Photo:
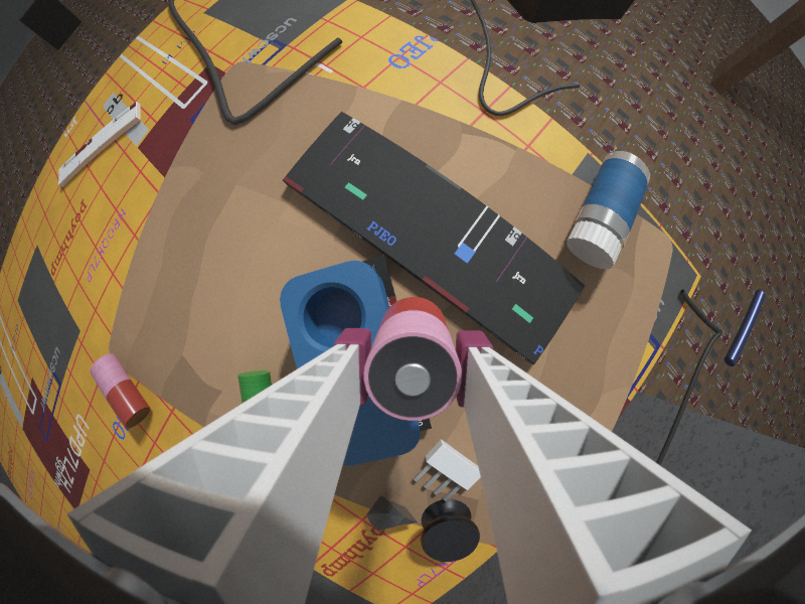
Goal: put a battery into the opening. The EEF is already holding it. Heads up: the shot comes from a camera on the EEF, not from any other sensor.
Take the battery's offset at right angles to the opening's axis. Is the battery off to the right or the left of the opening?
It's off to the right.
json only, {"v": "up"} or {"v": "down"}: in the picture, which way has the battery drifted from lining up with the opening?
{"v": "down"}
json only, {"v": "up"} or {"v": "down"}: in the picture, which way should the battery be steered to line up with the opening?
{"v": "up"}
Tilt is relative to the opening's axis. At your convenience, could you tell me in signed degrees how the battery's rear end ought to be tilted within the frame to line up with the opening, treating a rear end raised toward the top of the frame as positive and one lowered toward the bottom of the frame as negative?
+12°
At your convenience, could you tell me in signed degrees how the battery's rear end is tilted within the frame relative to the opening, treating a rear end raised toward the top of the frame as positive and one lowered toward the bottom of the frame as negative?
-12°
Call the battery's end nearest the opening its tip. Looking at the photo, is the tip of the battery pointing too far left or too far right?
It's pointing too far right.
